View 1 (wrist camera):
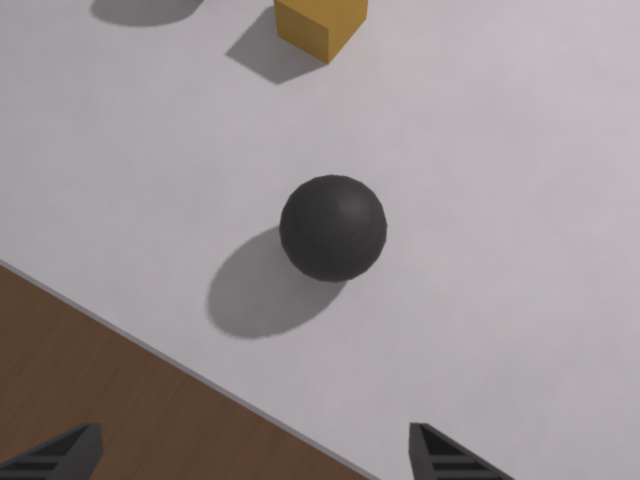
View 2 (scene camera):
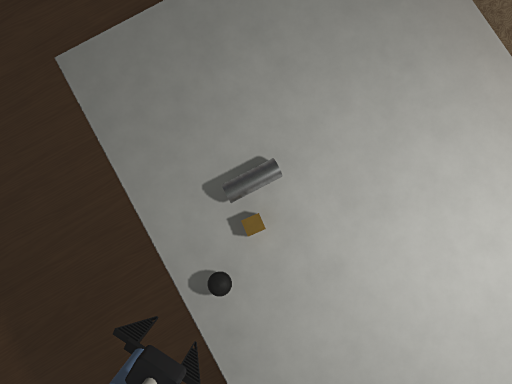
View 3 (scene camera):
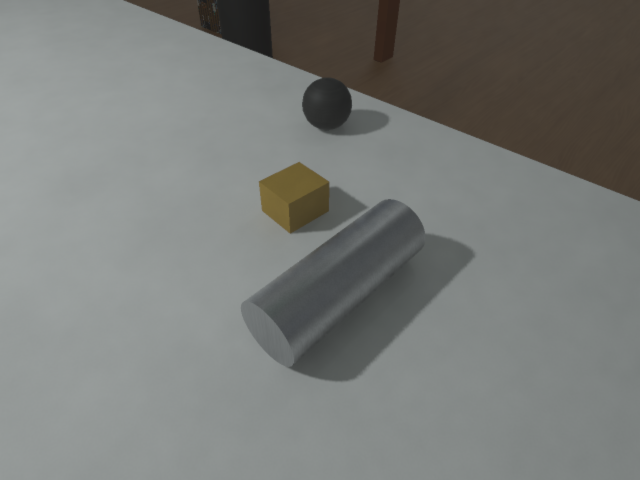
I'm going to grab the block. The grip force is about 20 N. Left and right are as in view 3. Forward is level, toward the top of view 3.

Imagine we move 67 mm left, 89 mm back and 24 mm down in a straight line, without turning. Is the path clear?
Yes.
